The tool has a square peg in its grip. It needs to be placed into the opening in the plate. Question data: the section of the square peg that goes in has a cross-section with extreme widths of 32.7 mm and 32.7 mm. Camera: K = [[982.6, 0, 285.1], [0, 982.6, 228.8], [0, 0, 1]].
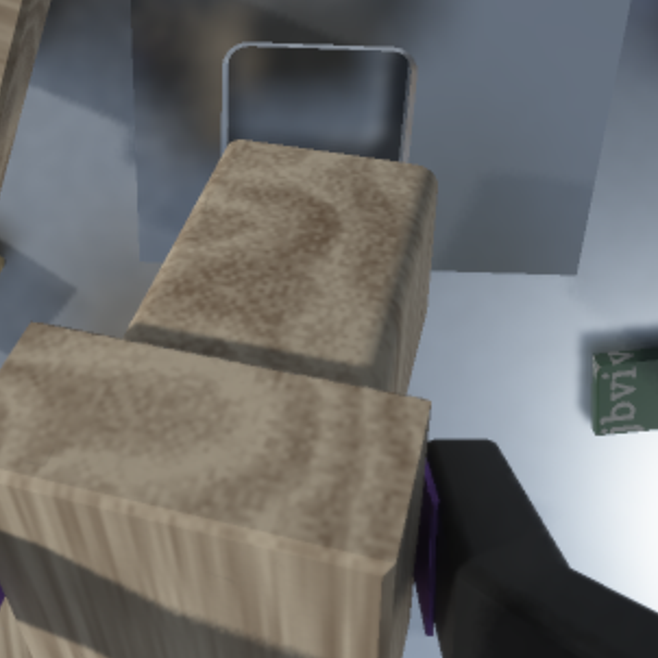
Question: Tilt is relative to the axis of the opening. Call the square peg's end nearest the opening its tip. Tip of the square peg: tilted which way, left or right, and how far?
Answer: 17° to the right

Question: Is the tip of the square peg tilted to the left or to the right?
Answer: The tip is tilted to the right.

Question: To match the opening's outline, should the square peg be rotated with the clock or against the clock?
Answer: with

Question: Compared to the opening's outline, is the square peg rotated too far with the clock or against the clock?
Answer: against

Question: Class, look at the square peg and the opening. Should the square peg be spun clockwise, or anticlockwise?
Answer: clockwise

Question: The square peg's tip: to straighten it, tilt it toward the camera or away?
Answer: Away, by 13°.

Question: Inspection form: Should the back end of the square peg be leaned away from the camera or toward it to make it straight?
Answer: The back end should be leaned 13° toward the camera.

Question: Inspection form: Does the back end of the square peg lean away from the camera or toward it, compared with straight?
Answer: The back end leans 13° away from the camera.

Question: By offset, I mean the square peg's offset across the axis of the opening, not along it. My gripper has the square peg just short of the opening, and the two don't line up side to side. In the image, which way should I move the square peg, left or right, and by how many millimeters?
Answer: Left, 0.9 mm

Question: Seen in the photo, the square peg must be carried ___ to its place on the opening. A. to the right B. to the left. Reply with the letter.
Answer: B

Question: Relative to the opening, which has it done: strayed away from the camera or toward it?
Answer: away

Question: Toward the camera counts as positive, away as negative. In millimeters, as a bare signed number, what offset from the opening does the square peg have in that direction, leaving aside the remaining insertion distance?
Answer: -2.3

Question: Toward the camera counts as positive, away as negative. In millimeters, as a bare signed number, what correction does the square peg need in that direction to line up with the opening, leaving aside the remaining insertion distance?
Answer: 2.3
